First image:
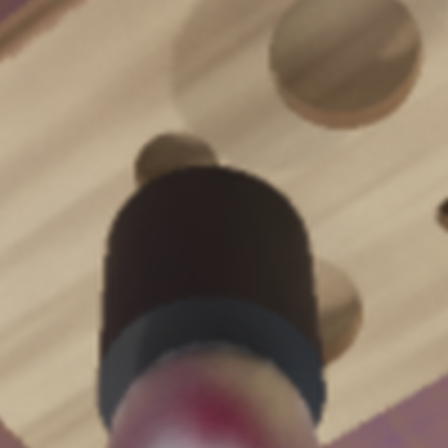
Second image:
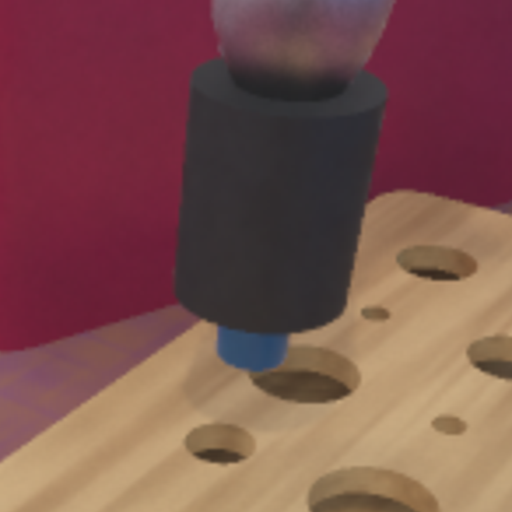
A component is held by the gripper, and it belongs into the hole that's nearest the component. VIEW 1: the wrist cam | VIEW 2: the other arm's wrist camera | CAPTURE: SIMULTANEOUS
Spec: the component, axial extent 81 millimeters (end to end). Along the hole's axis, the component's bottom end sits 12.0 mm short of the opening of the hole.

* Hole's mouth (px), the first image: (177, 172)
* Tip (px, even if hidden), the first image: (207, 218)
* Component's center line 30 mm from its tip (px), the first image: (211, 384)
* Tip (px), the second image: (251, 353)
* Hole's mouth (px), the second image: (220, 443)
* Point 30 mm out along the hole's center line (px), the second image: (240, 219)
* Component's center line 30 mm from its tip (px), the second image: (286, 102)
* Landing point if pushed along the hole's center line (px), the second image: (242, 434)
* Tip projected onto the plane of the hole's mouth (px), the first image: (209, 163)

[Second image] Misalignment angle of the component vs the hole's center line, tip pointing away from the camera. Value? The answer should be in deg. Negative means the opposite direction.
-0.4

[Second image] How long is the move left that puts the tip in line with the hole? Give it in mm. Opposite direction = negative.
2.8

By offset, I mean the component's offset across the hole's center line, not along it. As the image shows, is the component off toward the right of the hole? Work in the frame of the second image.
Yes

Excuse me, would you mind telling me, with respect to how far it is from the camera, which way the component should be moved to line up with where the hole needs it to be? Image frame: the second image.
Nearer the camera

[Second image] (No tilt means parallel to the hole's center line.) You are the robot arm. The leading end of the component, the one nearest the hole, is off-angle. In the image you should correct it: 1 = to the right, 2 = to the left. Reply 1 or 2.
1

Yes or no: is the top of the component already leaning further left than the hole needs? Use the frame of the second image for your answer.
no
